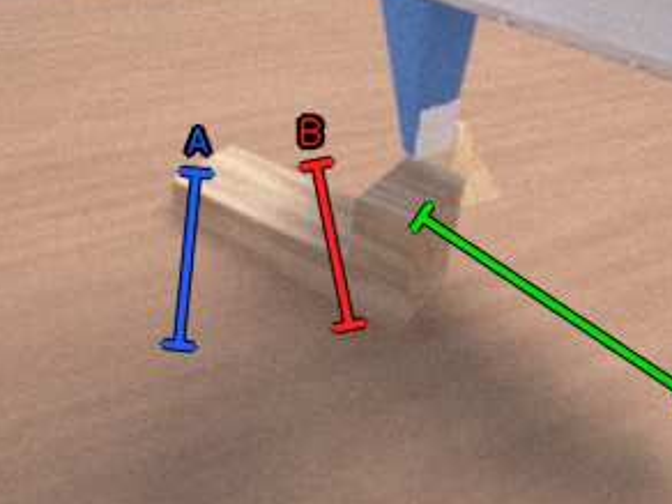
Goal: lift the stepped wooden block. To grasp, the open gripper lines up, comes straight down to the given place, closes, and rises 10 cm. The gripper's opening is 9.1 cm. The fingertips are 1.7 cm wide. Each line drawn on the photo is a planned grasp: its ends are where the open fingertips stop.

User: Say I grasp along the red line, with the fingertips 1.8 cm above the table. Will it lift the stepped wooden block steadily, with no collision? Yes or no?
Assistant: No
